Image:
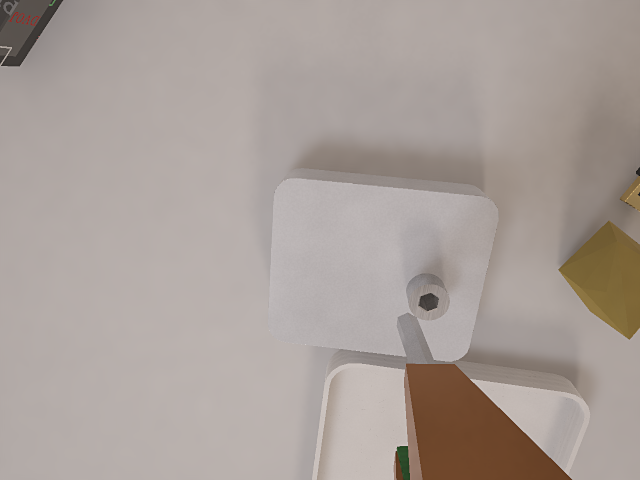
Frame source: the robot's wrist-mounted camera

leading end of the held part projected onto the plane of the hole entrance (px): [402, 301]
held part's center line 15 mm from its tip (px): [415, 346]
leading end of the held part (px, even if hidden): [406, 320]
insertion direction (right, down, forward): [0.09, -0.34, 0.94]
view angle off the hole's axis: 28.6 deg
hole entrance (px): [429, 302]
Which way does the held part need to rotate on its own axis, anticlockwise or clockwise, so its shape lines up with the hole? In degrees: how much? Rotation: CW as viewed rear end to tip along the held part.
3.2 deg clockwise
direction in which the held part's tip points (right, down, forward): [-0.04, -0.43, 0.90]
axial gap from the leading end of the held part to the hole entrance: 15.5 mm
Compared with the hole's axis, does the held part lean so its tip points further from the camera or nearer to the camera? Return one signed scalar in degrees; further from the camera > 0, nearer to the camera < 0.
-7.7
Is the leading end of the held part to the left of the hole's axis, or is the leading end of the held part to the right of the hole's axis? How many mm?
10.3 mm left
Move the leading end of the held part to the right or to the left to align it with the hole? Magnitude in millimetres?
10.3 mm right
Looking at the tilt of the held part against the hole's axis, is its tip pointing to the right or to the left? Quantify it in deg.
5.4 deg left
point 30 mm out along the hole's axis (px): [441, 343]
